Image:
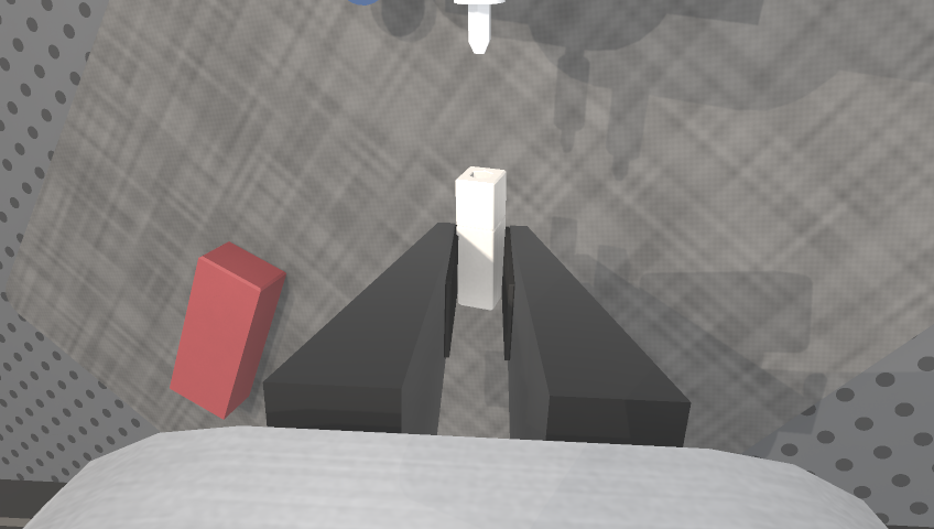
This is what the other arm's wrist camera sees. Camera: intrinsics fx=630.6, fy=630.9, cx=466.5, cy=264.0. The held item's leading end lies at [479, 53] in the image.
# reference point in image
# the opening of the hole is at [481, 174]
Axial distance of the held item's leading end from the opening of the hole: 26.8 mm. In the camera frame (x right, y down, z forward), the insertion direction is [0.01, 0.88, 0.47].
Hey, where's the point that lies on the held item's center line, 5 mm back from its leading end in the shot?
[479, 29]

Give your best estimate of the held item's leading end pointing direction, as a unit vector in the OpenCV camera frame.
[0.01, 0.88, 0.47]

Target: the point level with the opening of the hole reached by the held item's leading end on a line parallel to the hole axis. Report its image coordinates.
[479, 169]

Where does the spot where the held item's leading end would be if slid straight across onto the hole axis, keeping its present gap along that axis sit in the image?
[481, 55]

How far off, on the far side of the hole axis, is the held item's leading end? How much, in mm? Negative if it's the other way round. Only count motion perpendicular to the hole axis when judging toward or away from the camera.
3.6

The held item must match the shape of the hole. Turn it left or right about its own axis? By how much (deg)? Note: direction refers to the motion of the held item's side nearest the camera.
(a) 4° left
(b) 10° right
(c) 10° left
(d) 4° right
c

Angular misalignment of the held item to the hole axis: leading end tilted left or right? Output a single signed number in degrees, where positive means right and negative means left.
0
